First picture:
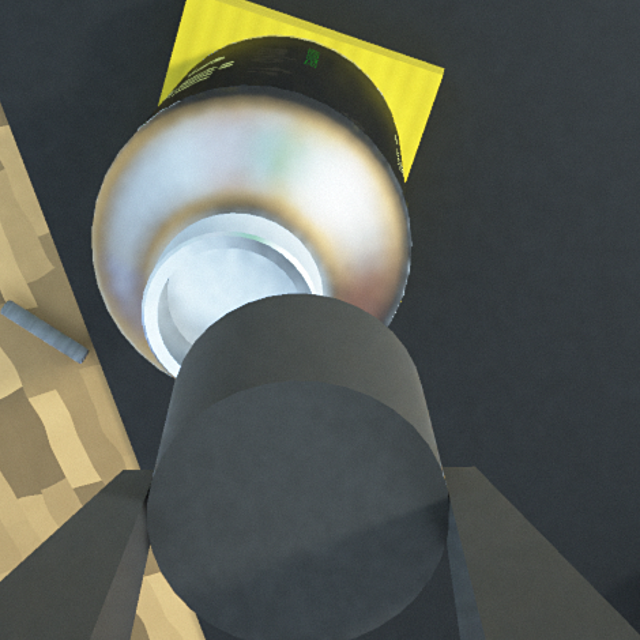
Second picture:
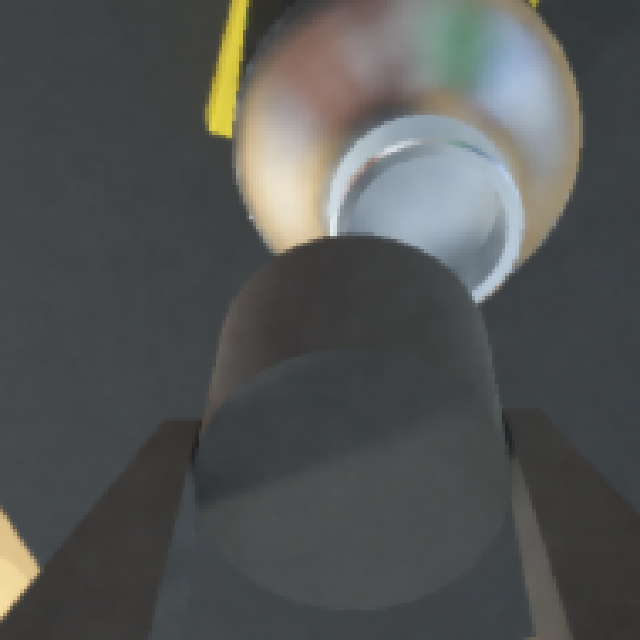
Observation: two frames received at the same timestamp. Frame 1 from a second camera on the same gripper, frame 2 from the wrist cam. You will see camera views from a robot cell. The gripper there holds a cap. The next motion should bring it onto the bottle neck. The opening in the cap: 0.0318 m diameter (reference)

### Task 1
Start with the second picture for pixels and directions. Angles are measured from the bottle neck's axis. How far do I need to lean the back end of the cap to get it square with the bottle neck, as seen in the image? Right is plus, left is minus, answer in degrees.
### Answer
3°

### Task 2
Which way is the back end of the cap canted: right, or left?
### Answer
It's canted left.

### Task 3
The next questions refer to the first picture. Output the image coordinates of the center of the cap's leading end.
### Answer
(298, 411)

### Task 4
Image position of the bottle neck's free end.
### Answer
(230, 318)

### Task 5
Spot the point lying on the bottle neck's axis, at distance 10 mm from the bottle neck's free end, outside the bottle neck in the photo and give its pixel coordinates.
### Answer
(224, 339)

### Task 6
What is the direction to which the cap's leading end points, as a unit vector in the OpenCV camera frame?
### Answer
[-0.04, -0.34, 0.94]

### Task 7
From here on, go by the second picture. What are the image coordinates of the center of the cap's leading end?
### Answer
(354, 358)

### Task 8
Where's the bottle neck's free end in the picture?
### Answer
(428, 234)

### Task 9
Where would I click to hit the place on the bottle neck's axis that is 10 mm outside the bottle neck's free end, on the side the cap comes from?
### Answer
(434, 260)

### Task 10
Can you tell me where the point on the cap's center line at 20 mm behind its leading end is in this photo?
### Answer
(352, 438)

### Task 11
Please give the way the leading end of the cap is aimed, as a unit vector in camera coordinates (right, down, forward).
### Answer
[0.02, -0.56, 0.83]

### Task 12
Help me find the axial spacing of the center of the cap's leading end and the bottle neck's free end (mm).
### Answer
39.1

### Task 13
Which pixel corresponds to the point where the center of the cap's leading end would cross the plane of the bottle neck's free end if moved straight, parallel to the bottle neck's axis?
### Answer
(342, 241)

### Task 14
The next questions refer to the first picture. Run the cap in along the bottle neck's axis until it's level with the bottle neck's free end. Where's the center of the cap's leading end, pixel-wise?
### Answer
(309, 316)

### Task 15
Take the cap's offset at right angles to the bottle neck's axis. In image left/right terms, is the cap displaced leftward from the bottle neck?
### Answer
No

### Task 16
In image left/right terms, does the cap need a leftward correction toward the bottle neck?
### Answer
Yes

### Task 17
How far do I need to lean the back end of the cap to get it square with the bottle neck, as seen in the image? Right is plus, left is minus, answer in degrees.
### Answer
-3°

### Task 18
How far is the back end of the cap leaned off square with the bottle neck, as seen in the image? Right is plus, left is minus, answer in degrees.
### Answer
3°
